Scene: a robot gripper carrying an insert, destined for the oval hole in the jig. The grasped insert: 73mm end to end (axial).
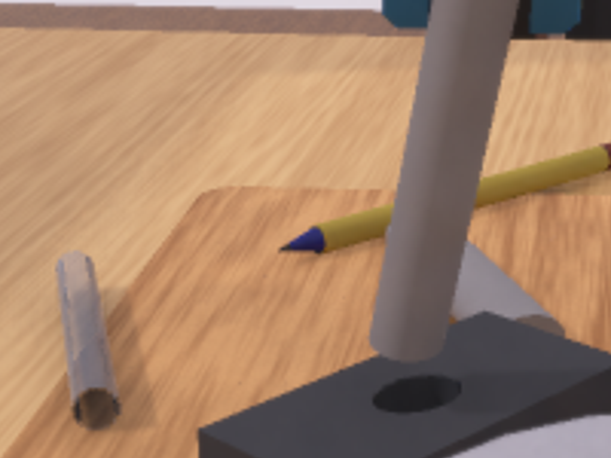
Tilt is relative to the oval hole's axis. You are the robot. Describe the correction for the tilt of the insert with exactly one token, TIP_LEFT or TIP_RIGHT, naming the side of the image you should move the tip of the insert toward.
TIP_RIGHT

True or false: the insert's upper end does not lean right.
false

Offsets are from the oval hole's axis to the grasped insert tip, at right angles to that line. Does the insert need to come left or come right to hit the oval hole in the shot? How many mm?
Right, 1.9 mm

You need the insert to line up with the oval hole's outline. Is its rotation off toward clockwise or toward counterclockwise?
It's off toward counterclockwise.

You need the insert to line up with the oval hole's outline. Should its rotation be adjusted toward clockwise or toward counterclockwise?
It should be adjusted toward clockwise.
